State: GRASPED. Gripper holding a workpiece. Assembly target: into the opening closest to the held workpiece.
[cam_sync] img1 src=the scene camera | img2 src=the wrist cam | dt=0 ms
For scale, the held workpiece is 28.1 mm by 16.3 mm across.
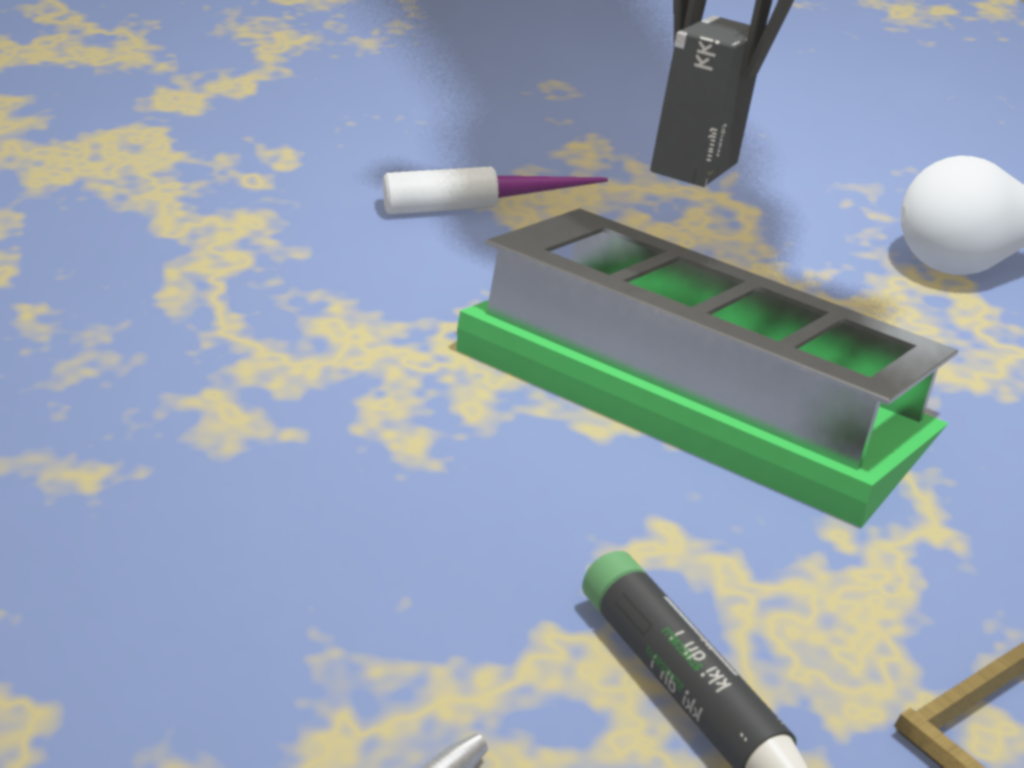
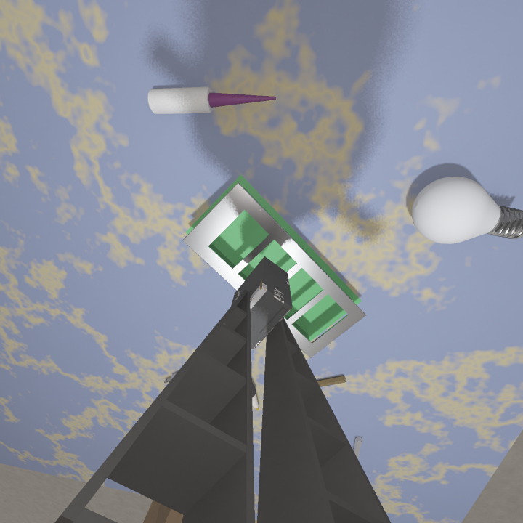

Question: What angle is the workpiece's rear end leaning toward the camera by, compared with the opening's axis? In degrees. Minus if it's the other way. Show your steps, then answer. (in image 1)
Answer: Leading end at (694, 168)
30 mm back along its center line: (716, 64)
If it were straight, that would be at (717, 63)
The difference has a component of 0.7 px toward the camera
At about 0.8 px/mm, that's 0.7 / 0.8 = 0.9 mm
Its rear end leans asin(0.9 / 30) = 2° that way, so its leading end points away from the camera
Final answer: 2
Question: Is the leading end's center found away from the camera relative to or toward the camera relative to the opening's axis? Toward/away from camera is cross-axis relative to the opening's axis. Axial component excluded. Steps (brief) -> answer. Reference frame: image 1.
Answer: Image 1: leading end at (694, 168), opening at (685, 280)
Image 2: leading end at (261, 282), opening at (267, 268)
Let g be the gap along the axis, d the offset away from image 1's camera, and s the offset to the right in image 1
s ≈ -4.7 mm
In image 1 it looks 31.1 mm out along the axis: 0.94 g + 0.33 d = 31.1
In image 2 it looks 8.0 mm out along the axis: 0.34 g - 0.87 d + 0.36 s = 8.0
Solving: g = 32.5 mm, d = 1.6 mm
Final answer: away
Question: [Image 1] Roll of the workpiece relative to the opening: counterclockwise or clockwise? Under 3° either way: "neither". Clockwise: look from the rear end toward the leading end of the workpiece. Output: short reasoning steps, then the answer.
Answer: Across its leading end, its midline runs from (669, 161) to (719, 175)
Matched to the opening, that would run from (670, 160) to (717, 176)
So it's rolled about 9° counterclockwise
Final answer: counterclockwise
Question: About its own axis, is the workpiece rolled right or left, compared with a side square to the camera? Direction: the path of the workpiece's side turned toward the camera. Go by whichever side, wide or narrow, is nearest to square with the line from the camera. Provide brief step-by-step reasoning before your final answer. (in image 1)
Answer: Across its leading end, its midline runs from (669, 161) to (719, 175)
Square to the camera, that would run from (667, 163) to (720, 173)
So it's rolled about 16° left
Final answer: left
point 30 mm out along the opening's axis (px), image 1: (708, 181)
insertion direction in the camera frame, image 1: [-0.17, 0.90, 0.41]
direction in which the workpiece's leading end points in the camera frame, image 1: [-0.15, 0.89, 0.44]
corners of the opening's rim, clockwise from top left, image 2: (237, 273), (274, 239), (297, 263), (260, 295)
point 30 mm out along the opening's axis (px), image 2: (267, 286)
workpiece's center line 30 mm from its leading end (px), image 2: (258, 309)
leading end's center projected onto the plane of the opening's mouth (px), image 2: (261, 263)
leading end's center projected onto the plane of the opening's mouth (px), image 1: (670, 275)
